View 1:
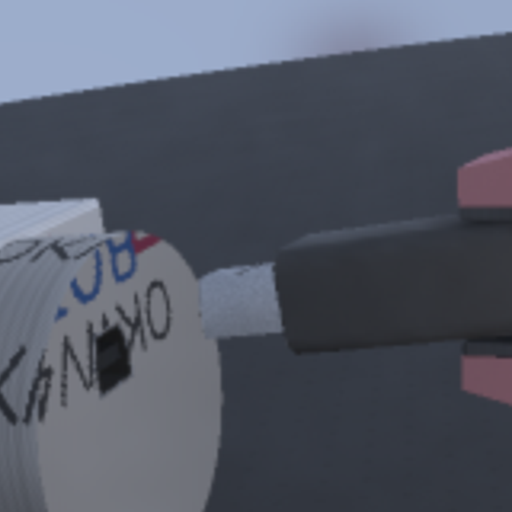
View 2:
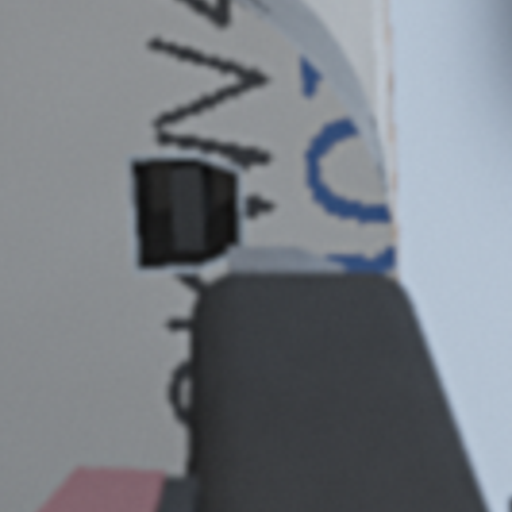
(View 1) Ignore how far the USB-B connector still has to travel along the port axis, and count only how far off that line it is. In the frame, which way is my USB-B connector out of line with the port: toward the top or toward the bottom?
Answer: top
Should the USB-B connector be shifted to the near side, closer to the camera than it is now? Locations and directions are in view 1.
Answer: No
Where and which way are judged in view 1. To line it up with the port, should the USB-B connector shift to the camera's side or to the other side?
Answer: the other side
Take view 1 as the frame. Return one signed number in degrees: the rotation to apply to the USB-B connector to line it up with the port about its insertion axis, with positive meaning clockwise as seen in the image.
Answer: -4.6
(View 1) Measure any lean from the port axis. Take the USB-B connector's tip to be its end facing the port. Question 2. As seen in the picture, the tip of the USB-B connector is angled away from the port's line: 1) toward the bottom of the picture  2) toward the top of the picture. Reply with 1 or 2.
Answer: 1
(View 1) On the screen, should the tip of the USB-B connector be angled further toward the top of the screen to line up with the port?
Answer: Yes
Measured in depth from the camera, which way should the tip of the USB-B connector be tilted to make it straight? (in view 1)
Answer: Toward the camera
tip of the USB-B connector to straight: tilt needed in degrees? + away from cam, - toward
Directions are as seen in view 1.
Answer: -1.7°
